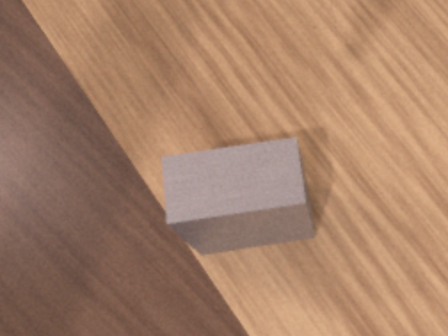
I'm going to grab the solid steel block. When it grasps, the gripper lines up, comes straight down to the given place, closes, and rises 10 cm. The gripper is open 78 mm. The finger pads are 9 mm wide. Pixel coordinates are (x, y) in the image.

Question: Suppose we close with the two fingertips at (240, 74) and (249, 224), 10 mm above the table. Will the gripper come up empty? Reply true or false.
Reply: true
